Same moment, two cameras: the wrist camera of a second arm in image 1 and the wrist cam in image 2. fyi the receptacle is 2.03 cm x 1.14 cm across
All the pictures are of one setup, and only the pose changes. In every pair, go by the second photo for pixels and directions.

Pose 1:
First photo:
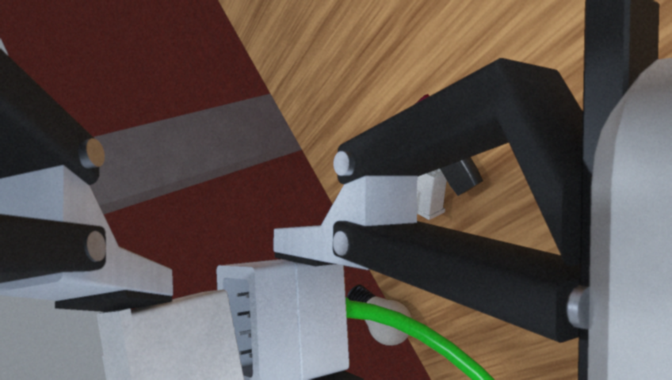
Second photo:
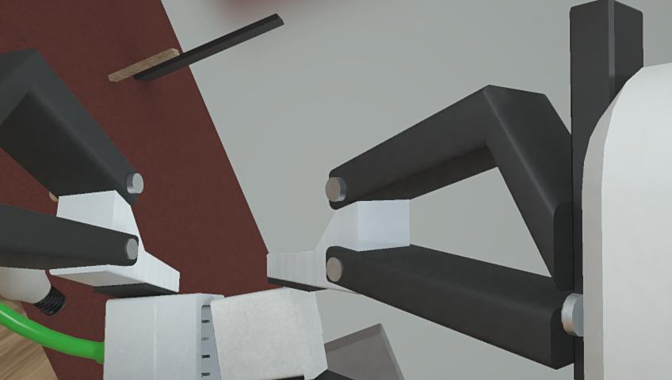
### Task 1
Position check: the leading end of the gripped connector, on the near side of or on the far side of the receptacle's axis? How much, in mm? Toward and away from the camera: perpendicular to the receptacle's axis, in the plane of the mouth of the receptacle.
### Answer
0.8 mm to the near side

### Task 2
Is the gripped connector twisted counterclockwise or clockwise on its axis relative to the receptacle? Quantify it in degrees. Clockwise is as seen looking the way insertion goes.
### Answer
6° counterclockwise

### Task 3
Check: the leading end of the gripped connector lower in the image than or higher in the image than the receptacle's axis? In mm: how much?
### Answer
1.6 mm higher

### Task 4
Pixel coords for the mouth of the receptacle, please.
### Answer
[211, 347]

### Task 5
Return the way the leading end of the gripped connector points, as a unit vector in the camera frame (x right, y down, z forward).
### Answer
[-0.95, 0.20, 0.24]

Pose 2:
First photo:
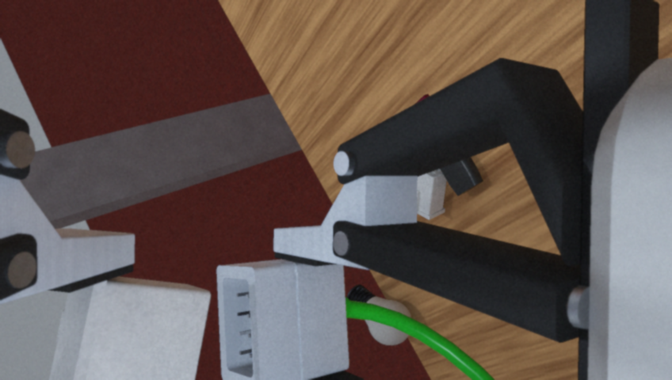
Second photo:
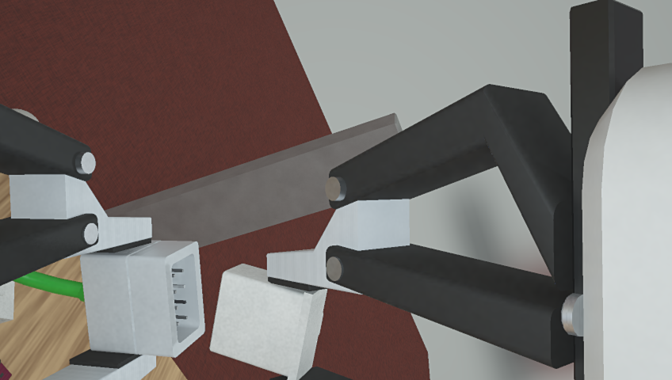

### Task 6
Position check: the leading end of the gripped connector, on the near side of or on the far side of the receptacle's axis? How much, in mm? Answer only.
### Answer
3.6 mm to the near side

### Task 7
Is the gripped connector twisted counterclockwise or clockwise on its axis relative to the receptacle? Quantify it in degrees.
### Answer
5° clockwise

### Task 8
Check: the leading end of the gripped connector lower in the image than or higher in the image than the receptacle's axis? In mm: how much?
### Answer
1.5 mm lower

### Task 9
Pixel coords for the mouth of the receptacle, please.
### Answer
[186, 297]

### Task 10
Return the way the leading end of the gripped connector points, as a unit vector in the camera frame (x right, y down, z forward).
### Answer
[-0.94, -0.22, 0.27]

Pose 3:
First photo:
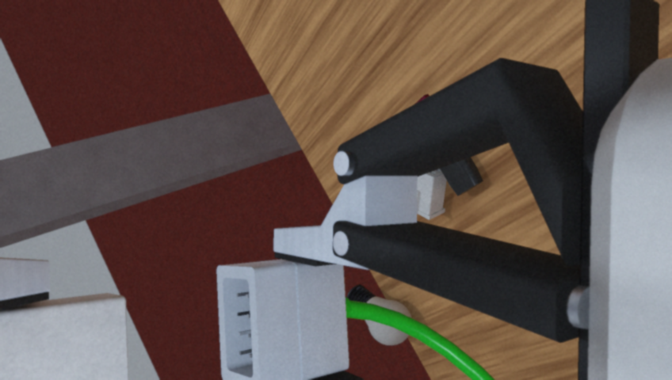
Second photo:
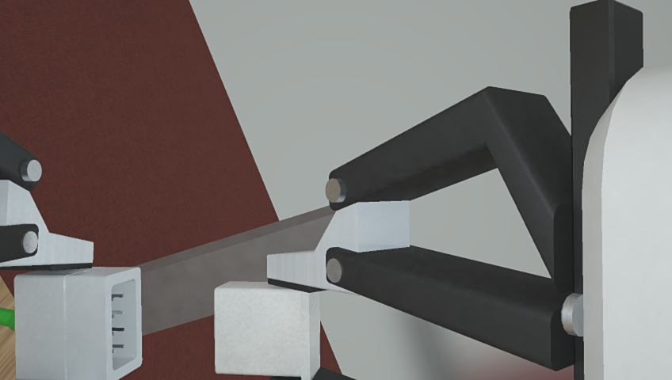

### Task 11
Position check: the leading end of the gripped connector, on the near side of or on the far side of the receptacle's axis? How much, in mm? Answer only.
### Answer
0.0 mm

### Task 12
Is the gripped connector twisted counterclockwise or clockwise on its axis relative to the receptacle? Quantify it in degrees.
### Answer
0°

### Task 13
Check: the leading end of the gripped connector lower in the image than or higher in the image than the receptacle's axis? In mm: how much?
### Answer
0.0 mm

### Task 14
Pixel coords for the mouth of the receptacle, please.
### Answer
[124, 323]

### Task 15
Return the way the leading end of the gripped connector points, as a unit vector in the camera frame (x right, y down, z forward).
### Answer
[-0.99, 0.01, 0.17]

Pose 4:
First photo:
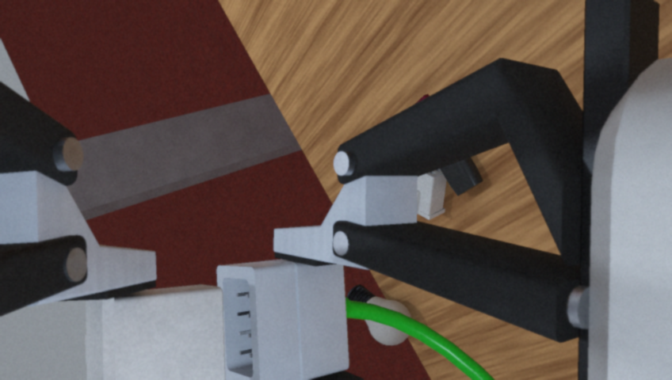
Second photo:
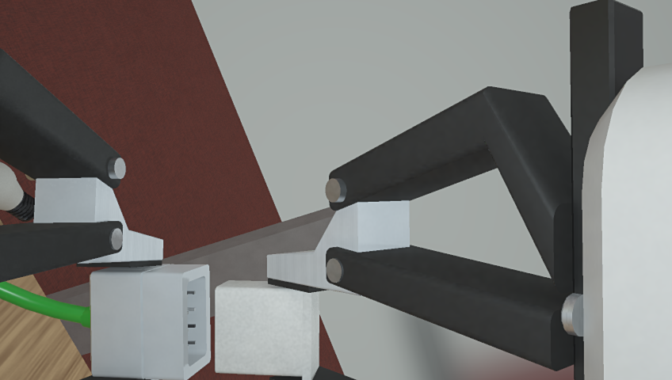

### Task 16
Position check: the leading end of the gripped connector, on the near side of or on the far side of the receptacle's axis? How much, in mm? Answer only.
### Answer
4.9 mm to the near side

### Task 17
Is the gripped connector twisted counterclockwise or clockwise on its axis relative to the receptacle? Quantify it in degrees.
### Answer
0°

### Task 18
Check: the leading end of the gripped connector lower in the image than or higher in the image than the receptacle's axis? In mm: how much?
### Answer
1.1 mm lower

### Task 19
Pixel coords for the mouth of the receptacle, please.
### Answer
[197, 319]

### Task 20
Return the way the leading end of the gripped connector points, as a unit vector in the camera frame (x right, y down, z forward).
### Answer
[-0.99, -0.01, 0.12]

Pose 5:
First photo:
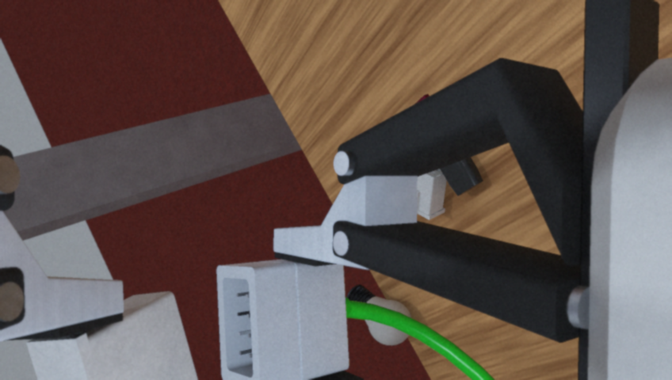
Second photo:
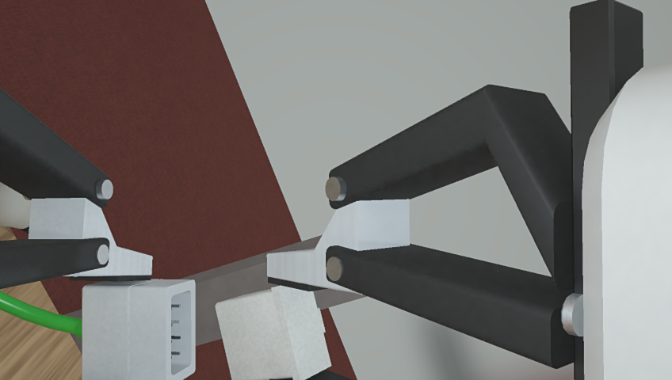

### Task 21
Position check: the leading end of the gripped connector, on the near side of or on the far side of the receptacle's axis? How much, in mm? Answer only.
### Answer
3.9 mm to the near side

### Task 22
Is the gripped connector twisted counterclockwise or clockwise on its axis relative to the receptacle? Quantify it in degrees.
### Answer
2° counterclockwise

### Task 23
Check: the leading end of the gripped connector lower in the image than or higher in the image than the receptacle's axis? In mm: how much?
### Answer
1.0 mm lower

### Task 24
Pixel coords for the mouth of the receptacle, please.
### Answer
[181, 331]

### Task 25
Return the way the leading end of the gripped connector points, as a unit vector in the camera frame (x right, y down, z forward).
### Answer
[-0.77, 0.26, 0.58]

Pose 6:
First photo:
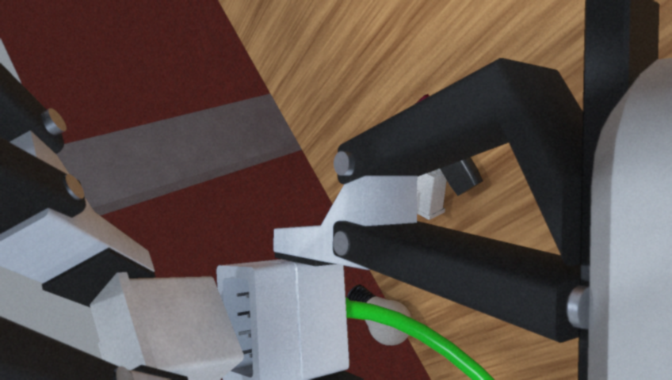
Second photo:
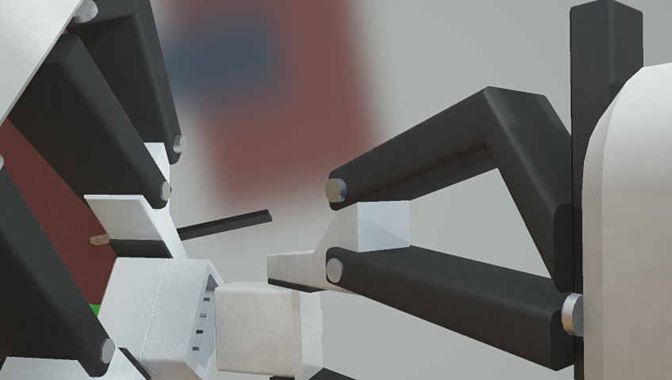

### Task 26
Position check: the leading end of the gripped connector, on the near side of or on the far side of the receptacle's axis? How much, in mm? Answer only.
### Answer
2.1 mm to the far side

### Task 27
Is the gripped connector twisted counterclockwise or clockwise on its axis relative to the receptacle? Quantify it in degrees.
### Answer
34° counterclockwise

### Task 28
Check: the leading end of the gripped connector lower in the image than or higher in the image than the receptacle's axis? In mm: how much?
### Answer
0.8 mm lower

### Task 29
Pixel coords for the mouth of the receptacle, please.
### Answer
[207, 320]

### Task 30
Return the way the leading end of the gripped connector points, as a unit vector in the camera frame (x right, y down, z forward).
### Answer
[-0.93, 0.04, 0.35]
